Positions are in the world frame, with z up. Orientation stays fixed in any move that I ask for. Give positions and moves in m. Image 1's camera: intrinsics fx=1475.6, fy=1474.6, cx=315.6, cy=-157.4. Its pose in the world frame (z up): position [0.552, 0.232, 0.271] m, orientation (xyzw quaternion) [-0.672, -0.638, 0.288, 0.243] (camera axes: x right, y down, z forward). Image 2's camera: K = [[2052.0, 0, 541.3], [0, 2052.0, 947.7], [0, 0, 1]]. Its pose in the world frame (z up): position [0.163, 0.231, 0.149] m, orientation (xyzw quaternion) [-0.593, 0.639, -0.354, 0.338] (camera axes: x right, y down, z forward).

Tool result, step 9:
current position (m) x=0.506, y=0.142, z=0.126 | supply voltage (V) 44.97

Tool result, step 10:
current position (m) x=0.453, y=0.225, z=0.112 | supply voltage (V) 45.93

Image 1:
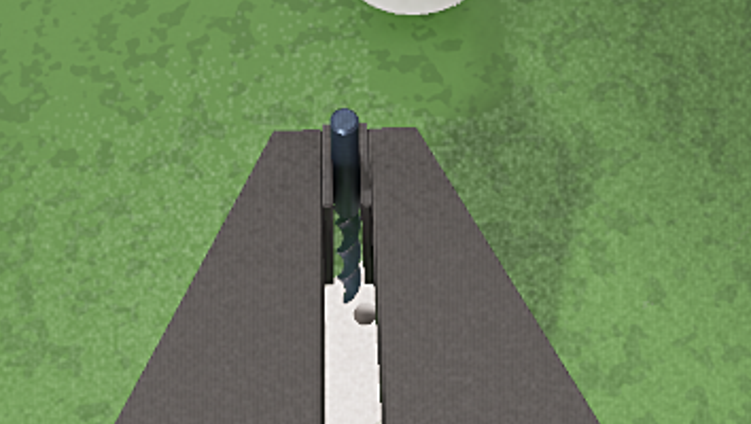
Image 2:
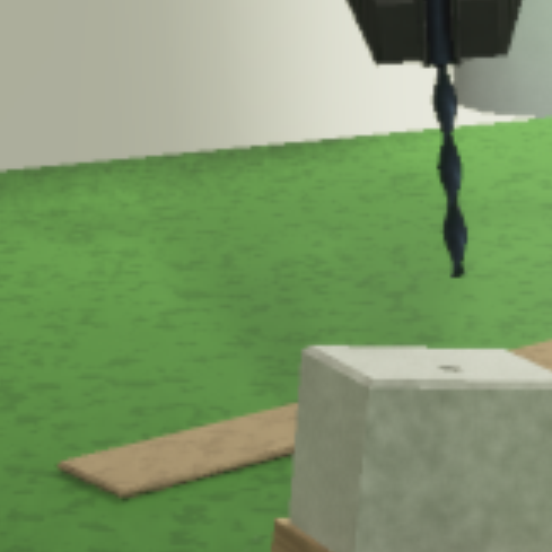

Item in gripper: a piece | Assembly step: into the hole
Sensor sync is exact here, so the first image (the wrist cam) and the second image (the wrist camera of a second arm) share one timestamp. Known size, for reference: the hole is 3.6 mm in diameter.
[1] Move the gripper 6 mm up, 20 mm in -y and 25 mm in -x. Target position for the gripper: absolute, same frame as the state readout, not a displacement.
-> x=0.428, y=0.205, z=0.118
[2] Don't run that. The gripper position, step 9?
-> x=0.506, y=0.142, z=0.126
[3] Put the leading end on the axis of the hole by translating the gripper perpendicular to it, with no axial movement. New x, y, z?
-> x=0.451, y=0.225, z=0.112
